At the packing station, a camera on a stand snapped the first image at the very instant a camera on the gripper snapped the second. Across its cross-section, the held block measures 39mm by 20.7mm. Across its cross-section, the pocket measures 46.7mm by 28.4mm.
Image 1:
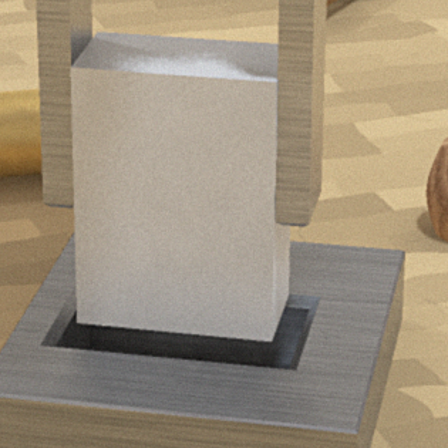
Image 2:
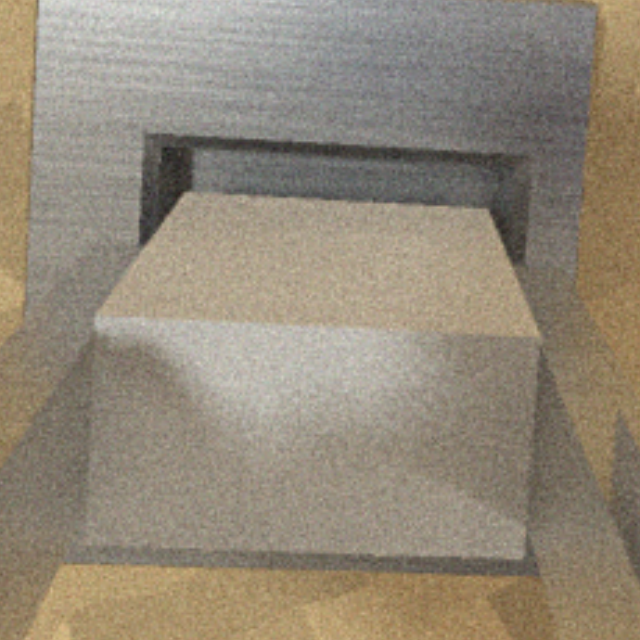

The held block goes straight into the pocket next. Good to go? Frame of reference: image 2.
Yes. It's lined up and straight, so guide it straight in.
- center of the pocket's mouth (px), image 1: (183, 320)
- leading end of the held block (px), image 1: (184, 309)
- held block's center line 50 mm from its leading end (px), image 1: (184, 74)
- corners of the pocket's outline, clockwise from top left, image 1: (87, 280), (309, 300), (287, 364), (52, 342)
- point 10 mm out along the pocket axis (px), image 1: (183, 275)
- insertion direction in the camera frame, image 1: [0.01, 0.91, 0.42]
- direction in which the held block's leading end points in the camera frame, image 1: [0.01, 0.90, 0.43]
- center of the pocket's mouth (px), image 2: (333, 265)
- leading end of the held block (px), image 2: (333, 278)
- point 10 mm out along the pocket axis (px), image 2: (331, 286)
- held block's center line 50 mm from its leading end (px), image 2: (315, 424)
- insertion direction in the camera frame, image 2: [-0.08, -0.10, 0.99]
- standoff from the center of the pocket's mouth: 2 mm
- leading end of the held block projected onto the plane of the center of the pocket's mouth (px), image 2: (333, 274)
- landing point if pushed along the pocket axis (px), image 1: (184, 317)

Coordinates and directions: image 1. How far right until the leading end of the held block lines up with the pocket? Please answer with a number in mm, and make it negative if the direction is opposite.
0
